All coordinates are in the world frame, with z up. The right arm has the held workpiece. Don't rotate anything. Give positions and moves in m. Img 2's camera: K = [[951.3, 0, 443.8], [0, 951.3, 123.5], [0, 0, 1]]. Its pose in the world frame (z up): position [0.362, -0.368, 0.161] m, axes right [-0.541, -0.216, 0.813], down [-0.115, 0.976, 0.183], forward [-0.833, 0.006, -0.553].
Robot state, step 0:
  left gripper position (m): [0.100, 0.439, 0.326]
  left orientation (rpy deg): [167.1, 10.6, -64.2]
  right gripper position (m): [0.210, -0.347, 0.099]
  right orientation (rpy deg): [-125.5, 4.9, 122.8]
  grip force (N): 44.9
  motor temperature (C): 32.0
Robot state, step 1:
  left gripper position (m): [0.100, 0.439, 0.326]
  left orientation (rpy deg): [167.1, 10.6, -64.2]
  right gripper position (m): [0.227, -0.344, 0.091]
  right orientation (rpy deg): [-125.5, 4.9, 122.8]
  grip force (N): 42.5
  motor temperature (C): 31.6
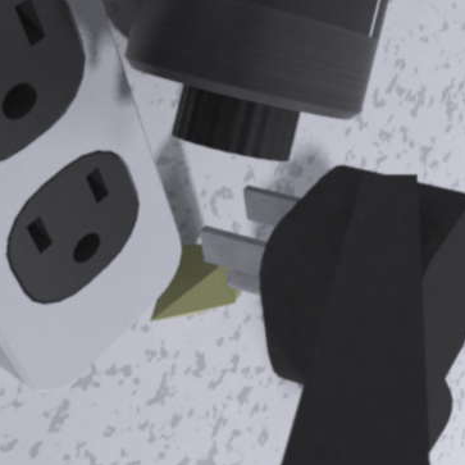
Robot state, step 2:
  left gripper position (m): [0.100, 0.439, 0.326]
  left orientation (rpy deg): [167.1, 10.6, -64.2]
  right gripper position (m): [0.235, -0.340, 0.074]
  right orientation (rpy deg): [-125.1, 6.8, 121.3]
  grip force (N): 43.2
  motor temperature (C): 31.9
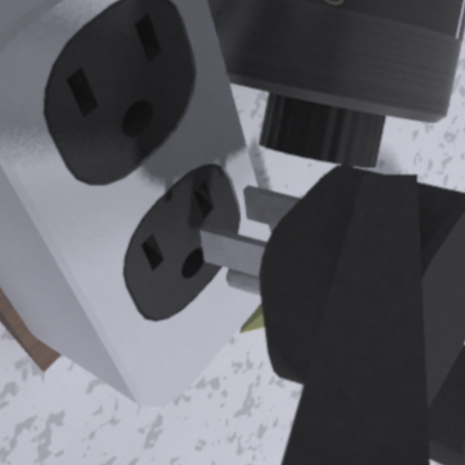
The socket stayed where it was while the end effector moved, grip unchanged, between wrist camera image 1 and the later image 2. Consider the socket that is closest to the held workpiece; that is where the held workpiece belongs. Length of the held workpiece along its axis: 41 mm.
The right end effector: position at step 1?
[0.227, -0.344, 0.091]
